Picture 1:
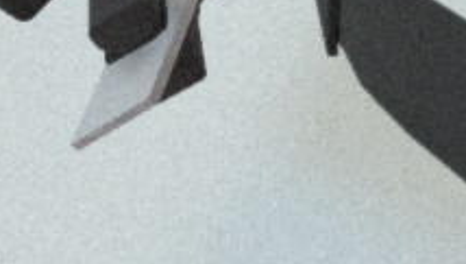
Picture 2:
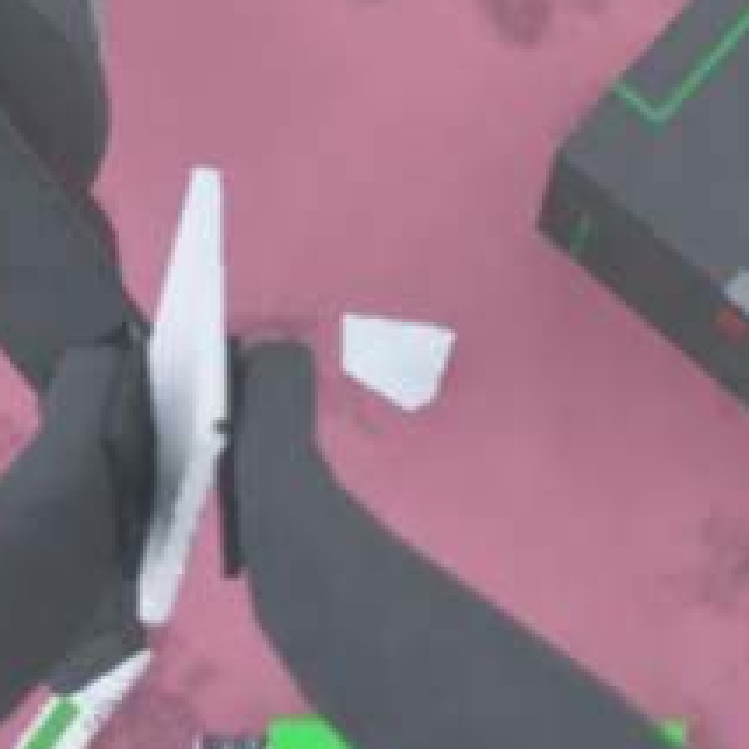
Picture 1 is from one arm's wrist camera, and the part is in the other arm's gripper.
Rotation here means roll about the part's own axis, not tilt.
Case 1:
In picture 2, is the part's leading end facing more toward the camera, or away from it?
Away

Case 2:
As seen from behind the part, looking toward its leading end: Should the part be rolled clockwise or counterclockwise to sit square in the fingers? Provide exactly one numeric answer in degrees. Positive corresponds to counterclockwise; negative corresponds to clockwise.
17.3

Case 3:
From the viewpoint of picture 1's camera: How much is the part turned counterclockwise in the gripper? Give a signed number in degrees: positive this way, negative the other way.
17.3

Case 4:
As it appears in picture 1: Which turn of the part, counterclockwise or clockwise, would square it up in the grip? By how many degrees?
Clockwise, 17.3°

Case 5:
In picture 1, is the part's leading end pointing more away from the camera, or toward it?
Toward

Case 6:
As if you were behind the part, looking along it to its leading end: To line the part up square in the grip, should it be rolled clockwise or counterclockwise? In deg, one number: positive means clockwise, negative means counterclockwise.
-17.3
